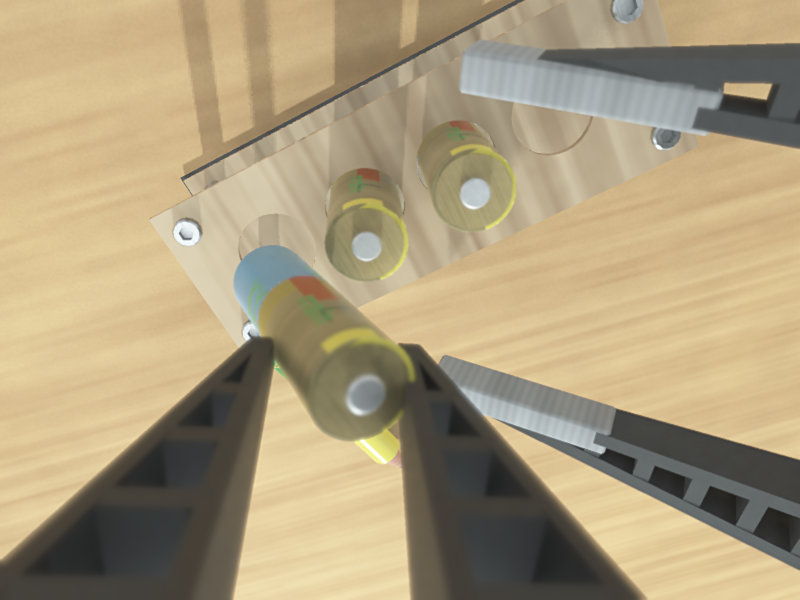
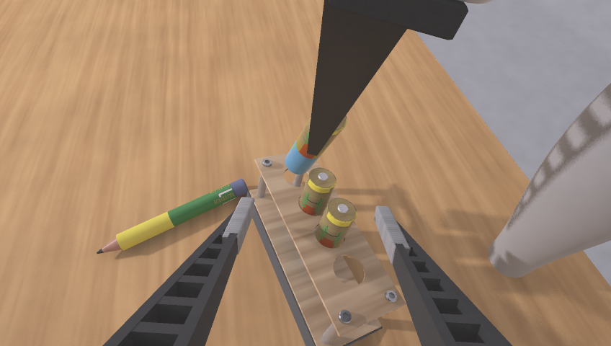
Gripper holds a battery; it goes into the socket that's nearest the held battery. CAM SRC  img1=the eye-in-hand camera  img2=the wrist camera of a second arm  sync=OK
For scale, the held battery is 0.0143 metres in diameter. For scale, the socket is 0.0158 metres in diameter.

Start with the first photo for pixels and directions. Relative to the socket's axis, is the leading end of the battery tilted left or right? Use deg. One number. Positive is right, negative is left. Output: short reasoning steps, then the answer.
Leading end at (270, 281)
50 mm back along its center line: (363, 391)
If it were straight, that would be at (223, 446)
The difference has a component of 118.4 px right
At about 8.13 px/mm, that's 118.4 / 8.13 = 14.6 mm
Its back end leans asin(14.6 / 50) = 17° that way, so its leading end points left
Answer: -17

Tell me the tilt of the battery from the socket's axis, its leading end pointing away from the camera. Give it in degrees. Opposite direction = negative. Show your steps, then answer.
Leading end at (270, 281)
50 mm back along its center line: (363, 391)
If it were straight, that would be at (223, 446)
The difference has a component of 71.0 px closer to the camera
At about 6.77 px/mm, that's 71.0 / 6.77 = 10.5 mm
Its back end leans asin(10.5 / 50) = 12° that way, so its leading end points farther from the camera
Answer: 12

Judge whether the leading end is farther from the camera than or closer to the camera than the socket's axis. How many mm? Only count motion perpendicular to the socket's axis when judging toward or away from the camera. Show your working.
The first photo: leading end at (270, 281), socket at (277, 250)
The second photo: leading end at (297, 162), socket at (297, 176)
Let g be the gap along the axis, d the offset away from the first photo's camera, and s the offset to the right in the first photo
s ≈ 0.4 mm
In the first photo it looks 5.9 mm out along the axis: 0.38 g + 0.93 d = 5.9
In the second photo it looks 7.3 mm out along the axis: 0.69 g + 0.11 d - 0.71 s = 7.3
Solving: g = 10.7 mm, d = 2.0 mm
Answer: Farther, 2.0 mm

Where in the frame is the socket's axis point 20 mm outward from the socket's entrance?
(265, 291)

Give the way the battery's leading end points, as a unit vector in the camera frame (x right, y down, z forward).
[-0.39, -0.30, 0.87]

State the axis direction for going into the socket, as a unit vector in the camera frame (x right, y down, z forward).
[-0.05, -0.43, 0.90]

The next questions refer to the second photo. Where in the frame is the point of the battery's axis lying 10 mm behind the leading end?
(303, 155)

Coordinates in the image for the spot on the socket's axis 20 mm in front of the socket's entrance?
(305, 151)

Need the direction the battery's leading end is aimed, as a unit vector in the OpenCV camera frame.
[-0.30, 0.36, 0.88]

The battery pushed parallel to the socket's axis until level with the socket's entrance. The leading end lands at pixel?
(293, 175)

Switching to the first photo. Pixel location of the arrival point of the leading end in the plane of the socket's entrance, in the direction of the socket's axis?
(276, 260)
